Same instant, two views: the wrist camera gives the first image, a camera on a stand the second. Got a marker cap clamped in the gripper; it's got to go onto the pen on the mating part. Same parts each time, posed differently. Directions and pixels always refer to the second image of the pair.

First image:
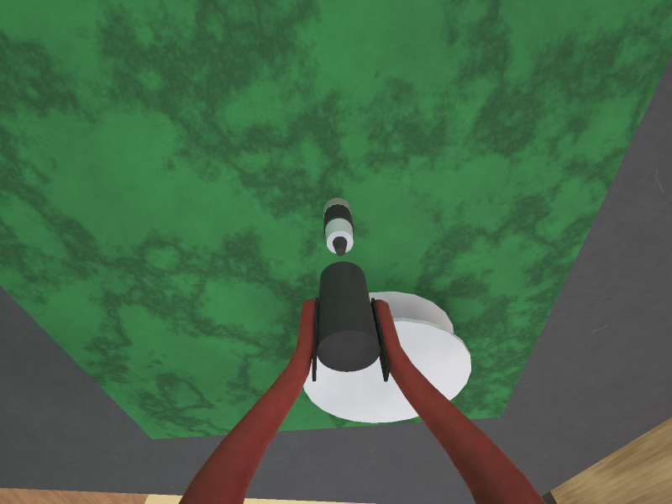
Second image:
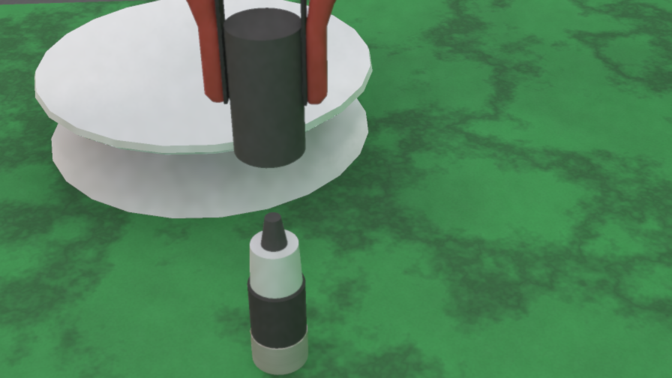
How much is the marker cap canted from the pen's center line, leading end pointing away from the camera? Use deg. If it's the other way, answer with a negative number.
0

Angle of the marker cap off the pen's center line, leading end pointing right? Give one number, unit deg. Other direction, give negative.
0

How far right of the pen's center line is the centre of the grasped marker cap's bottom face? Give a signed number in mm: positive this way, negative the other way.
+0.2

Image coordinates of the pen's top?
[272, 217]

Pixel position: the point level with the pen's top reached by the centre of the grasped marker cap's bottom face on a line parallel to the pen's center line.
[273, 217]

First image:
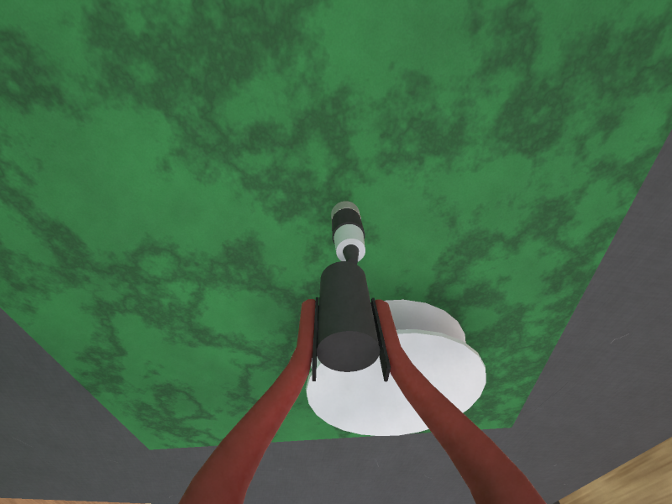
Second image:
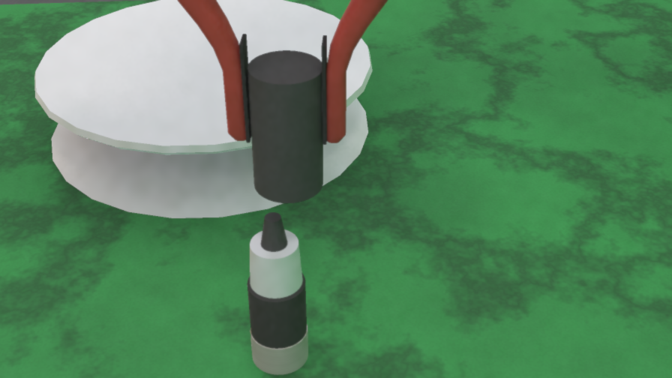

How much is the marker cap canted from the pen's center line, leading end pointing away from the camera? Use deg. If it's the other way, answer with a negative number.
0

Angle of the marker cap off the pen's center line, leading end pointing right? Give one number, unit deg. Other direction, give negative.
-1

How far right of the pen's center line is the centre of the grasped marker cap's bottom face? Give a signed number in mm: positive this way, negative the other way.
+4.3

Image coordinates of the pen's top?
[272, 217]

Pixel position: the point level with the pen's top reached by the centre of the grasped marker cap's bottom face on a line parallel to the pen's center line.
[289, 212]

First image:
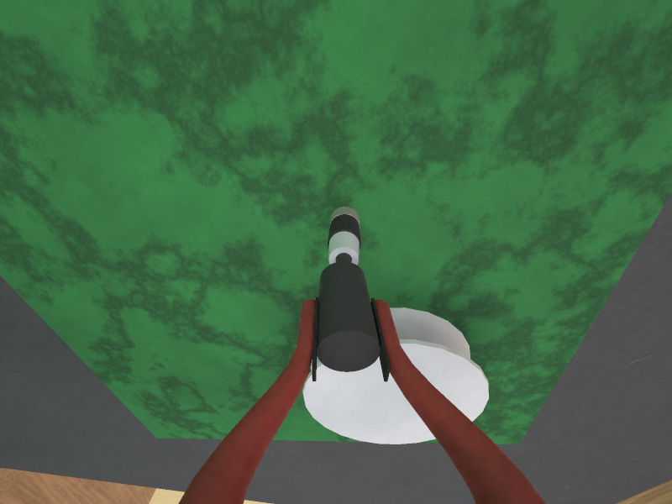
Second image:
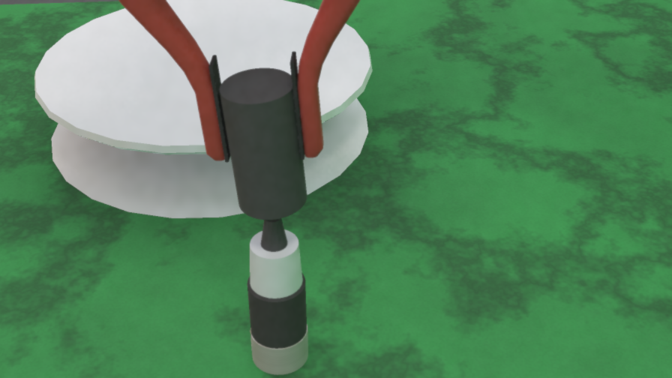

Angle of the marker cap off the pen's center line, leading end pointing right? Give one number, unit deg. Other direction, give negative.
+4

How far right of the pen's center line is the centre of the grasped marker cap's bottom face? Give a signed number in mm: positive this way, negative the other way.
+0.3

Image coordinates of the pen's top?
[272, 217]

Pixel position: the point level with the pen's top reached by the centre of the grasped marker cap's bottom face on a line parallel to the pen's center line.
[273, 217]

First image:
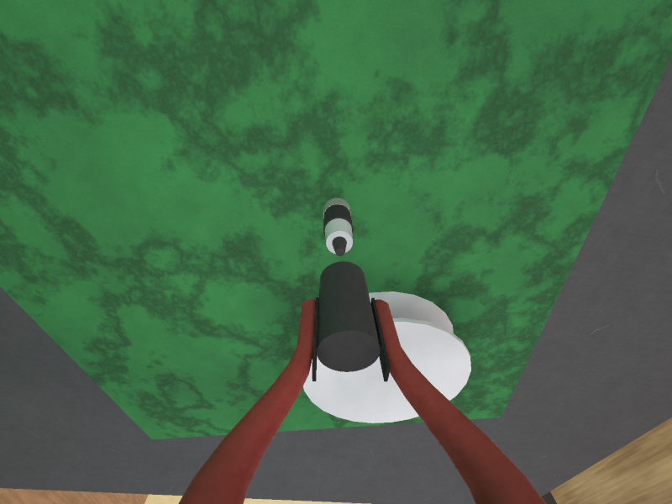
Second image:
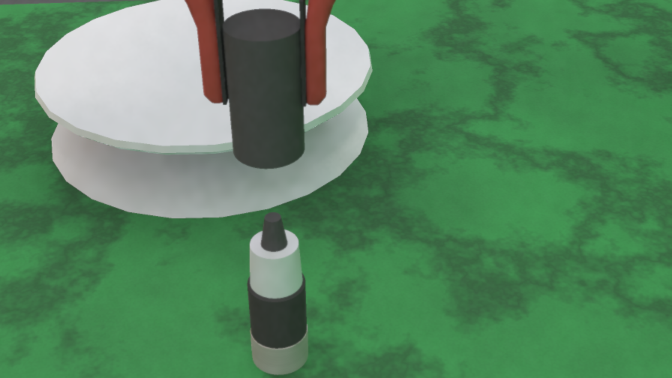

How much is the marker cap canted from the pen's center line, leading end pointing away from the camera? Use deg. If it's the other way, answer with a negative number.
0

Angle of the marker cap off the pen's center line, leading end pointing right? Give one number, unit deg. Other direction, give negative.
0

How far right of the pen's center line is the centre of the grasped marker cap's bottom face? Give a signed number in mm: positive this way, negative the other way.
0.0

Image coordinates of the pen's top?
[272, 217]

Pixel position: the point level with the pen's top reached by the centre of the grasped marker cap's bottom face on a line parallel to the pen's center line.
[272, 217]

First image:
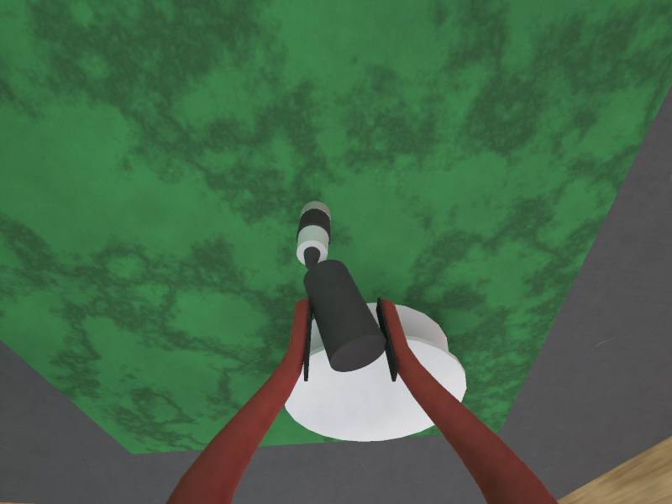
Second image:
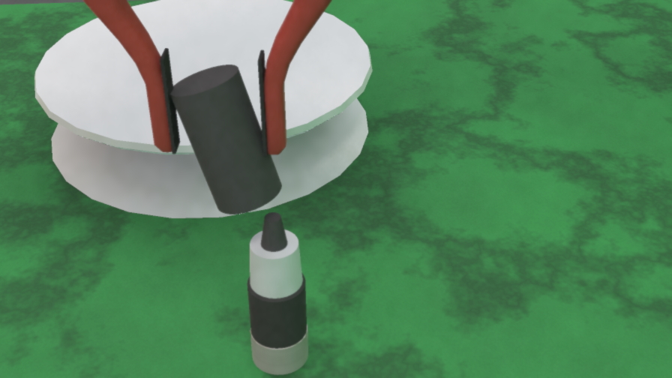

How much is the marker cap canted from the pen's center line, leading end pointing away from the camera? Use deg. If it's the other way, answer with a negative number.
-10

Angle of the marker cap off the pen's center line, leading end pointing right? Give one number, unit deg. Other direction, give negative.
+16

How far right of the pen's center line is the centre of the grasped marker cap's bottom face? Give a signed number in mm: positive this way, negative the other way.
-5.3

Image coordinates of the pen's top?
[272, 217]

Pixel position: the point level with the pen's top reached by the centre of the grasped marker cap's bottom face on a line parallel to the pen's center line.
[251, 212]
